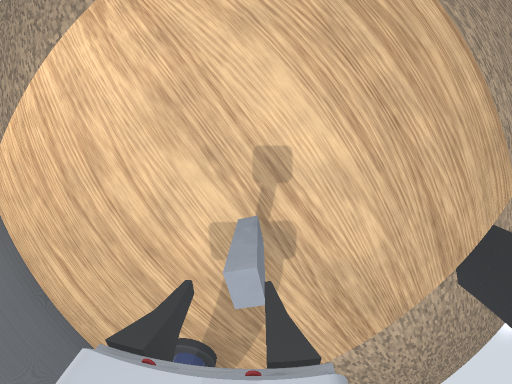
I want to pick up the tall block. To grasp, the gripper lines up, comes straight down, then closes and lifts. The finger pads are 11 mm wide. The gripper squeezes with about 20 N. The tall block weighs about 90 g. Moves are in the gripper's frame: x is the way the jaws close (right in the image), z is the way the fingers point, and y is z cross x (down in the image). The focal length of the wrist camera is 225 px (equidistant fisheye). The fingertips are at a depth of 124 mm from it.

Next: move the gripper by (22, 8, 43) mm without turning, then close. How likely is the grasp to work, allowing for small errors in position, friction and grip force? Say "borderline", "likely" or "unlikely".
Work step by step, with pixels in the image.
Open fingertips: (235, 265) and (291, 263)
Their height above the table: 102 mm
Way in: a finger hits the tall block at (229, 283).
Answer: unlikely
